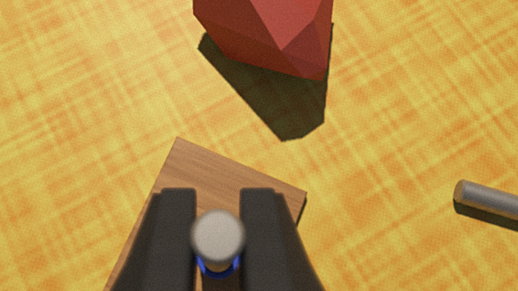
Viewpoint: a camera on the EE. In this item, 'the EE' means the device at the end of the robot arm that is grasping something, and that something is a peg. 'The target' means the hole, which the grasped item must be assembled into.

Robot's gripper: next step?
It's lined up and straight, so push it straight in.

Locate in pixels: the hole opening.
(218, 256)

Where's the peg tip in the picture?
(217, 256)

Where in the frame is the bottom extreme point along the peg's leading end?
(217, 269)

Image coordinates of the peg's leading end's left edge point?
(205, 256)

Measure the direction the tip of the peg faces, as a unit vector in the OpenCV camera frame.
[-0.02, 0.33, 0.94]

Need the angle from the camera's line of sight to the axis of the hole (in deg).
2°

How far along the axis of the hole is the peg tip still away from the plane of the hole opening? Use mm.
Can't tell exactly when looking along the axis: probably 0 to 10 mm. A side view would help.

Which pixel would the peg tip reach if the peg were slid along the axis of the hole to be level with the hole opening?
(217, 256)
